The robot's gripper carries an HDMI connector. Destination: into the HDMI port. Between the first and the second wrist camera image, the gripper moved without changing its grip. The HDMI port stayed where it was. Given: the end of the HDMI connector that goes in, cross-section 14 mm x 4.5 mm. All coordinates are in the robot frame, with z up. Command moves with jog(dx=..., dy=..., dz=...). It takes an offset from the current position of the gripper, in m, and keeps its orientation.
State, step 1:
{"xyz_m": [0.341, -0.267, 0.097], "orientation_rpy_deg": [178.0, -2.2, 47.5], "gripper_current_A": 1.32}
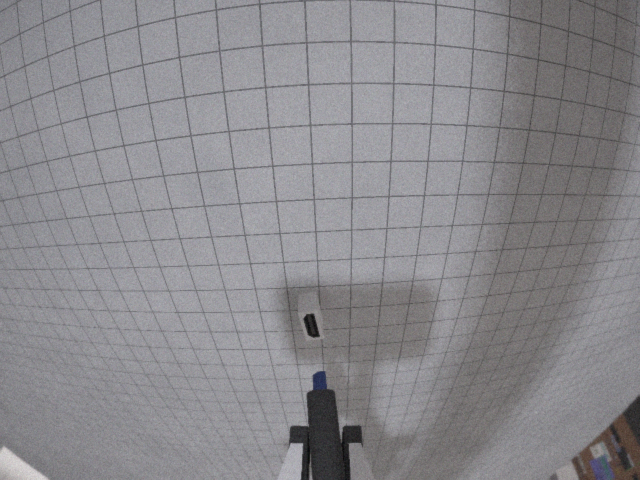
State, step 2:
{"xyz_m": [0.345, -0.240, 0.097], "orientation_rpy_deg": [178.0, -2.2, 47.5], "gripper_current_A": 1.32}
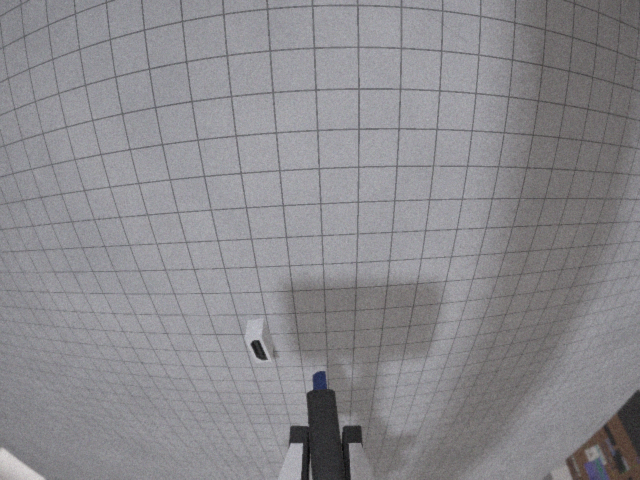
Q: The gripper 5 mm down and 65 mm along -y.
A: jog(dx=0.000, dy=-0.065, dz=-0.005)
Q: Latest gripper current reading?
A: 1.32 A
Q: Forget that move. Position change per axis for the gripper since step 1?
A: [0.004, 0.027, 0.000]
